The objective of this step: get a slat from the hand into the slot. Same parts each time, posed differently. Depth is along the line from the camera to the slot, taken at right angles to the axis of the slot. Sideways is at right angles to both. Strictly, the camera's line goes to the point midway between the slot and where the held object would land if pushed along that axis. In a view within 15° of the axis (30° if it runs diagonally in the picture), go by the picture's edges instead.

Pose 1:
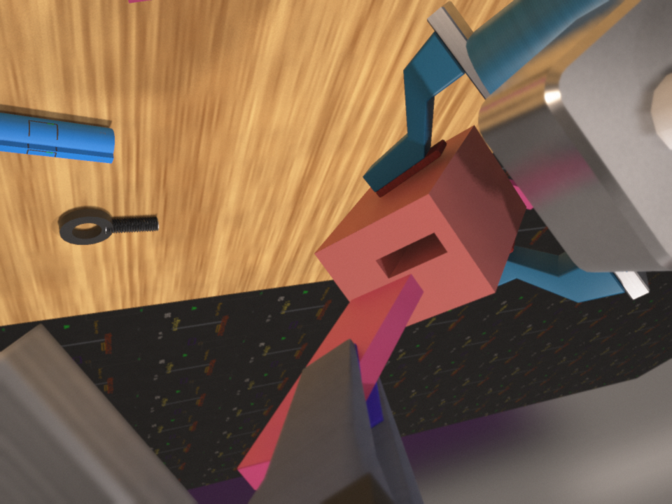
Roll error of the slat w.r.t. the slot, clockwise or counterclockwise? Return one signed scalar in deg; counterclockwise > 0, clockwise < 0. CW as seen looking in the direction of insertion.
0
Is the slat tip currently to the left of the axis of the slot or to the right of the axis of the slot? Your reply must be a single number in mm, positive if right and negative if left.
0.0
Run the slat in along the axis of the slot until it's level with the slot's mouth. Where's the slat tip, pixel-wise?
[410, 256]

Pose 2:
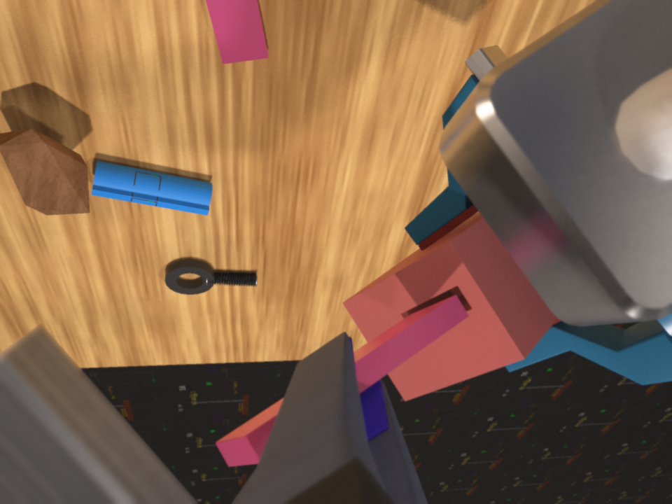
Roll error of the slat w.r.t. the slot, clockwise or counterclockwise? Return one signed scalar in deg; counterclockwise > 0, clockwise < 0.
0
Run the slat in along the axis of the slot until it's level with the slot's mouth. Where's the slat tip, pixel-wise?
[450, 304]

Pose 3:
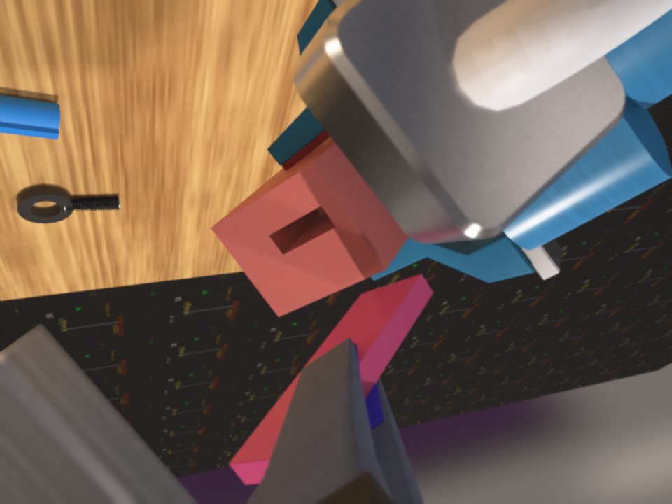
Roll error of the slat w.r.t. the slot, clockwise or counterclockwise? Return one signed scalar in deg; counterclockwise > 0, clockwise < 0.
-2
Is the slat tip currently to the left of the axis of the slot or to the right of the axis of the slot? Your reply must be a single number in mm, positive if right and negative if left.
30.6
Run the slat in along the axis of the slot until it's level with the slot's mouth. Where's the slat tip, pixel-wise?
[402, 283]

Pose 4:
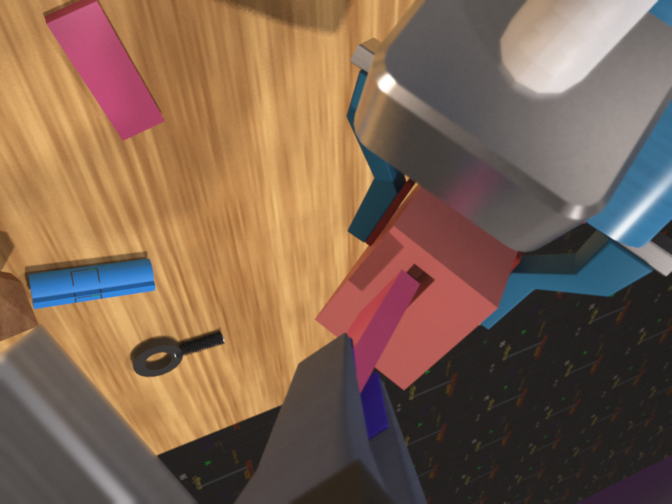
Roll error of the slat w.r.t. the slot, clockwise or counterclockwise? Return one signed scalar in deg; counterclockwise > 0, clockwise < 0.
-2
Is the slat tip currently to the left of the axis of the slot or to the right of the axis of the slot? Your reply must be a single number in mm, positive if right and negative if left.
-2.7
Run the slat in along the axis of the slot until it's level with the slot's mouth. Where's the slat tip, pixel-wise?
[396, 285]

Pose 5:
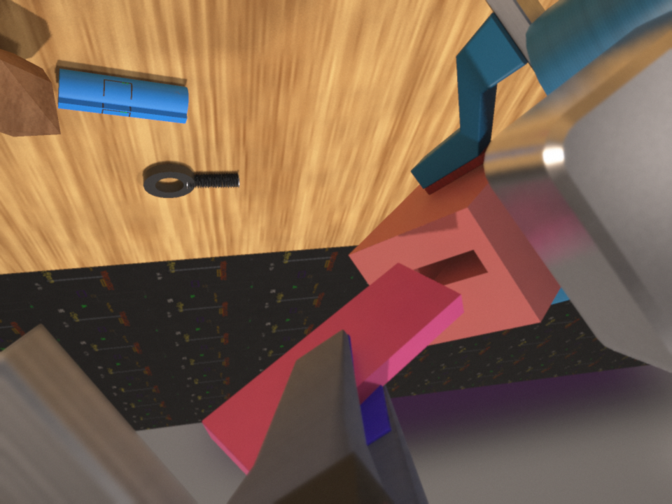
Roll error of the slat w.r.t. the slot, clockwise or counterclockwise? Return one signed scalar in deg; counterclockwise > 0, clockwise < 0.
-31
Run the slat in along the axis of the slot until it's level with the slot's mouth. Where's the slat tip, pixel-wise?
[447, 264]
